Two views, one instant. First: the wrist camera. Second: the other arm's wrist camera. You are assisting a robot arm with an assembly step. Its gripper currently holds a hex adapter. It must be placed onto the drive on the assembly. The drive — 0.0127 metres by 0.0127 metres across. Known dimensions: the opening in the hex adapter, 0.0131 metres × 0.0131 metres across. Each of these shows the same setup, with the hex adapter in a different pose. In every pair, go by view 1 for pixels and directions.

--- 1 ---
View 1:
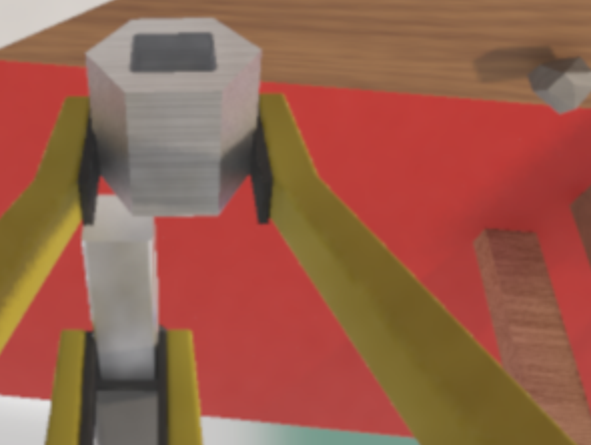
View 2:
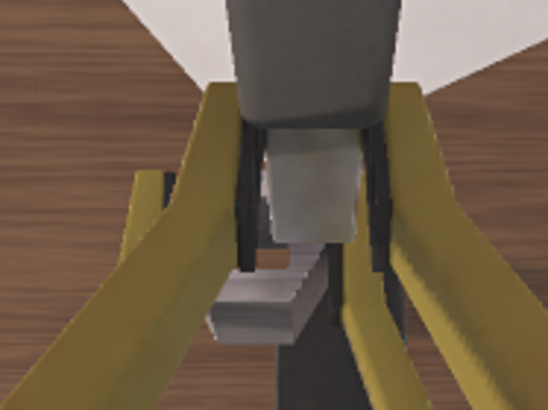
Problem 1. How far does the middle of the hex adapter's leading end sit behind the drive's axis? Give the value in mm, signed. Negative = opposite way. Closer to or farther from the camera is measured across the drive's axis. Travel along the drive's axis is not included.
-0.7
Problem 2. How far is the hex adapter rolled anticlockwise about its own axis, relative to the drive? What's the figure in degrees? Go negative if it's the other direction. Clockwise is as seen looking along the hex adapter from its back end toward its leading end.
0
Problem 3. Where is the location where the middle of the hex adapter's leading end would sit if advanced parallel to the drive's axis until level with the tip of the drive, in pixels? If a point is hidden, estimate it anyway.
[175, 217]

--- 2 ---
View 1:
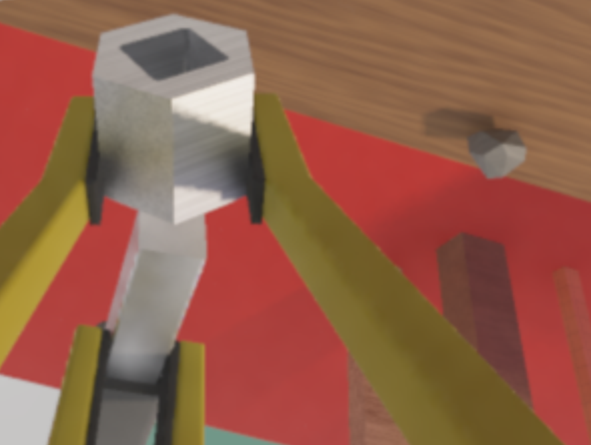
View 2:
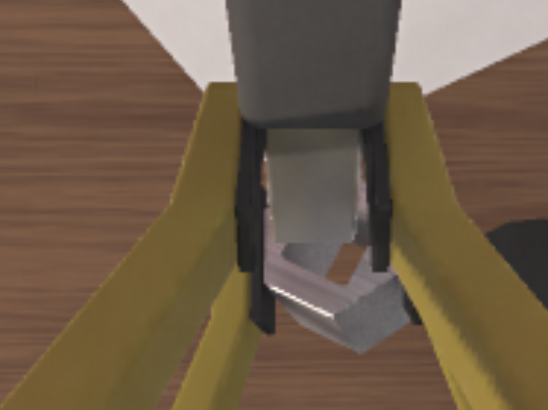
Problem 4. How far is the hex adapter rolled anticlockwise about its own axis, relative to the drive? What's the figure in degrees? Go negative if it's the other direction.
+29
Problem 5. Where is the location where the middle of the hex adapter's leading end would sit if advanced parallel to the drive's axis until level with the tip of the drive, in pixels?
[157, 226]

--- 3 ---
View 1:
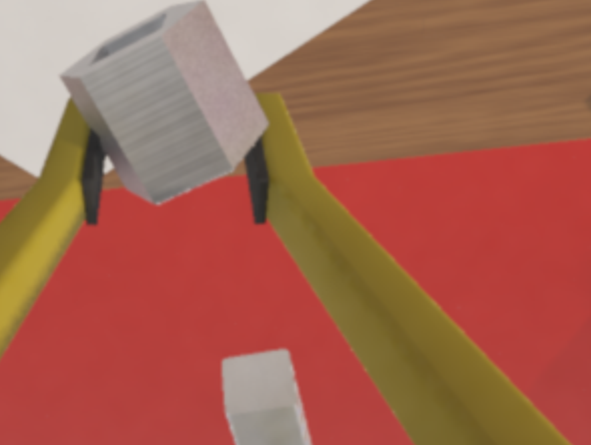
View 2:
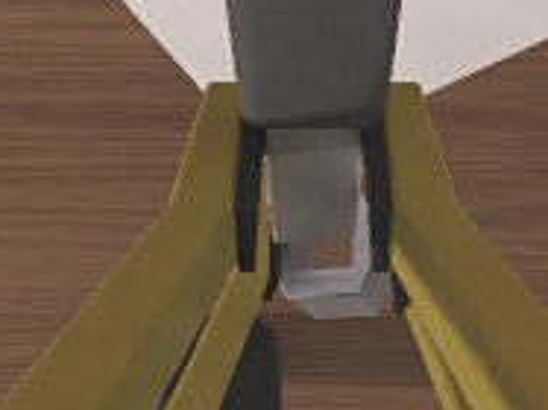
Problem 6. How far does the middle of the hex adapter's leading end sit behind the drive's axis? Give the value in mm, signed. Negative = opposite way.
+11.8
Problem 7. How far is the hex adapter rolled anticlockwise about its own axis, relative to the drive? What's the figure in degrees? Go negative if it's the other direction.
0
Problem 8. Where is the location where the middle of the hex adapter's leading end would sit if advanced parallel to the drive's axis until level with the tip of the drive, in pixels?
[245, 334]

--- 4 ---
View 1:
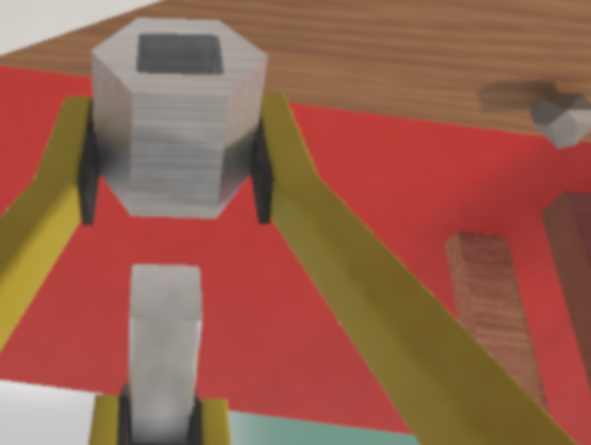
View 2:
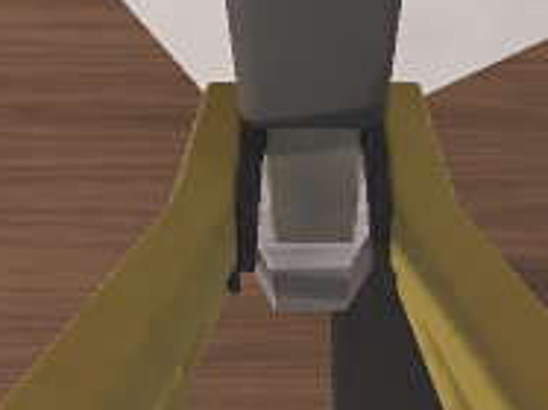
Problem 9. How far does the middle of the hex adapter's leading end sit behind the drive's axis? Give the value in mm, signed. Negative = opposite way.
+9.2
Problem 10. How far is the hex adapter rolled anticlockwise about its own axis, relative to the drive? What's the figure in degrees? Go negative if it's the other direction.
0
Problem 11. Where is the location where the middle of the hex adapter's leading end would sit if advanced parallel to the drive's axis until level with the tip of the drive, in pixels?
[168, 254]
